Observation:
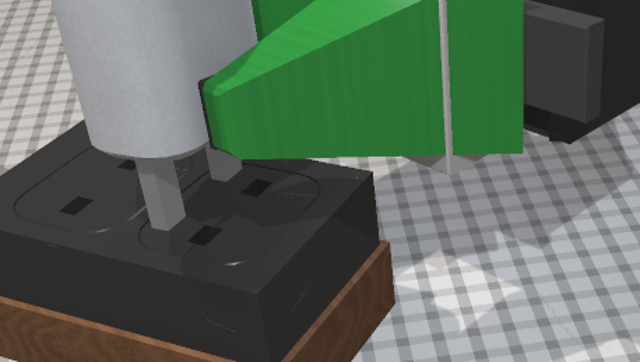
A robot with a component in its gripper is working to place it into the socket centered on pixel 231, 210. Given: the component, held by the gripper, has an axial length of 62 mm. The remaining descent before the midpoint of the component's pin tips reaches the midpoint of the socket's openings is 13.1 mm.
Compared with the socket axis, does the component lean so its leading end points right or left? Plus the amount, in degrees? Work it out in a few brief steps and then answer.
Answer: Leading end at (199, 198)
30 mm back along its center line: (170, 63)
If it were straight, that would be at (169, 66)
The difference has a component of 1.3 px right
At about 5.25 px/mm, that's 1.3 / 5.25 = 0.2 mm
Its rear end leans asin(0.2 / 30) = 0° that way
Final answer: 0°
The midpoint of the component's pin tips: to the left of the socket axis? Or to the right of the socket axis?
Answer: left
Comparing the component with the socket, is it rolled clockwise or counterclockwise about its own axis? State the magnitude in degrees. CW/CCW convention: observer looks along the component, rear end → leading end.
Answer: counterclockwise, 1°
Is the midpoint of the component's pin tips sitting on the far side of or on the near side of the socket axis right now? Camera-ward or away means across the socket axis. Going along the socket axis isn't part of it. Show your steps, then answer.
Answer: Leading end at (199, 198), socket at (231, 210)
Gap along the axis ≈ 13.1 mm
Pushed straight in, it lands at (211, 249)
Its miss has a component of 34.4 px to the near side
Scale that way ≈ 2.34 px/mm
Offset = 34.4 / 2.34 = 14.7 mm
Final answer: near side
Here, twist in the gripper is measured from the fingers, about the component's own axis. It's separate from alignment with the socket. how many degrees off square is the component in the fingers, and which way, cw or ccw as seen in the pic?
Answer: 20° ccw
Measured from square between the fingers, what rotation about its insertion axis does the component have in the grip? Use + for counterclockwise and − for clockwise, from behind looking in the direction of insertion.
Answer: 20°
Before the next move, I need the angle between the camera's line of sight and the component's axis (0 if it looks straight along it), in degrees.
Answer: 62°
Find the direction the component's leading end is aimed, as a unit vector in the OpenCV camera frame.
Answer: [0.04, 0.80, 0.60]
